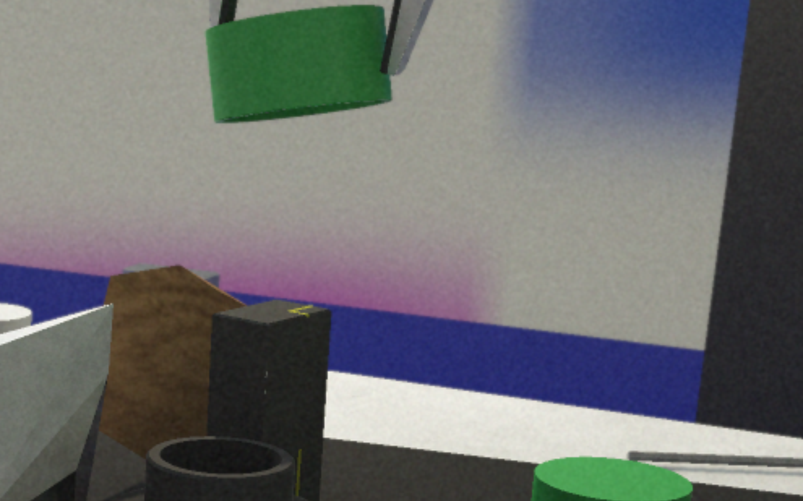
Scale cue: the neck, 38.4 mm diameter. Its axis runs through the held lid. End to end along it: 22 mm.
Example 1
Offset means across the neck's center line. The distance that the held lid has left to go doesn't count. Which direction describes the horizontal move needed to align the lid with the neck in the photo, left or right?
Left

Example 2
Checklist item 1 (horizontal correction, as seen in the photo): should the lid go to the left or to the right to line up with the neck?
Left

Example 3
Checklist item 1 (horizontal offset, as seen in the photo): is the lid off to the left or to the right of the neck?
Right

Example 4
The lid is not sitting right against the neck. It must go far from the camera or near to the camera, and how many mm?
Near to the camera, by 8 mm.

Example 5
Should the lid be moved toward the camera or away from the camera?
toward the camera

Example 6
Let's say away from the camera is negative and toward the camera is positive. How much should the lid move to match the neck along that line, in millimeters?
+8 mm

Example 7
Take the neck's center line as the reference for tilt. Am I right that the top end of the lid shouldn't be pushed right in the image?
No

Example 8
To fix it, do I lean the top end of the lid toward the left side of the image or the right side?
Right side

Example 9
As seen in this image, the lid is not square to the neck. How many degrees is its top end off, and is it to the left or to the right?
9 degrees, to the left

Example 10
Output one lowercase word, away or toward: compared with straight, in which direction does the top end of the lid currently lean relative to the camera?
away

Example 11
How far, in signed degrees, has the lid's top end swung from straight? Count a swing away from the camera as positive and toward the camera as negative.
+8°
